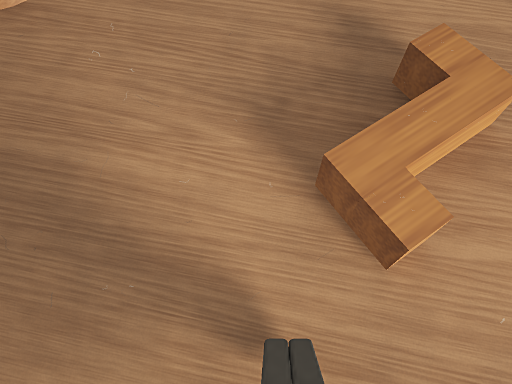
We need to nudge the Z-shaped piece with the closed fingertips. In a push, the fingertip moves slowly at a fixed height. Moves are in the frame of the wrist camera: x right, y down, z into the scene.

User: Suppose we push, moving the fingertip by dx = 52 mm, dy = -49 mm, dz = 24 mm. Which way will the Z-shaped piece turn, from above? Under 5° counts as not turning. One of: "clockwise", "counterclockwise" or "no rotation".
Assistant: counterclockwise
